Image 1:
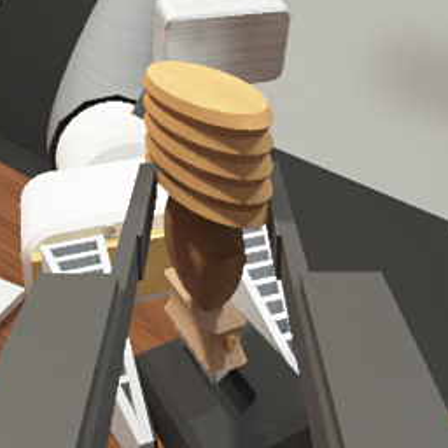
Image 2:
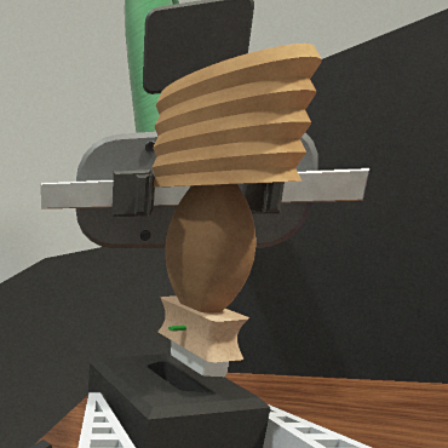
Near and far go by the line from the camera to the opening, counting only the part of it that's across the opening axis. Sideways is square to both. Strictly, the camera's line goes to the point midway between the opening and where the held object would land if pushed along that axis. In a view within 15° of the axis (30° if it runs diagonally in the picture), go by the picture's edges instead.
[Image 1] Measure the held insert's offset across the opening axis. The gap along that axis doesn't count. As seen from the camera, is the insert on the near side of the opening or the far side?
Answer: far
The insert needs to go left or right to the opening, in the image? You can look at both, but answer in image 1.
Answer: Right
